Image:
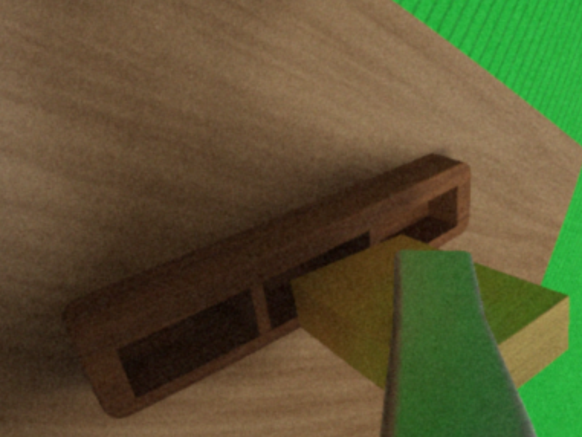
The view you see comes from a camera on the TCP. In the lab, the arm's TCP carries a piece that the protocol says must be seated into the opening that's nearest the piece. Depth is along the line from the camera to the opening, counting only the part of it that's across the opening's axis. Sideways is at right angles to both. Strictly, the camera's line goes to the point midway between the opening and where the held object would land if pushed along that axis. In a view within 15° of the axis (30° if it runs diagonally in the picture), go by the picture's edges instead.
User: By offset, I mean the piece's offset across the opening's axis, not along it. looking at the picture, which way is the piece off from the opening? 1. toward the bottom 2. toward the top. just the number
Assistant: 2

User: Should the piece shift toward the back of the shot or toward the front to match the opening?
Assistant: Toward the front

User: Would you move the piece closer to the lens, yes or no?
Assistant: Yes

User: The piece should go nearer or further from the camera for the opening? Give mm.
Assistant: Nearer, 1.3 mm.

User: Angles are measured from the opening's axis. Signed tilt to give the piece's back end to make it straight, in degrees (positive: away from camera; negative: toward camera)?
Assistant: +11°

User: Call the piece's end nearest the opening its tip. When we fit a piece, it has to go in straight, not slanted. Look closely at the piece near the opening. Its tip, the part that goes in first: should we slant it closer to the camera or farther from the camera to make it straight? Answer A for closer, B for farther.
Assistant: A

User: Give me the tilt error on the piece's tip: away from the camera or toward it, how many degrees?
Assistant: Away from the camera, 11°
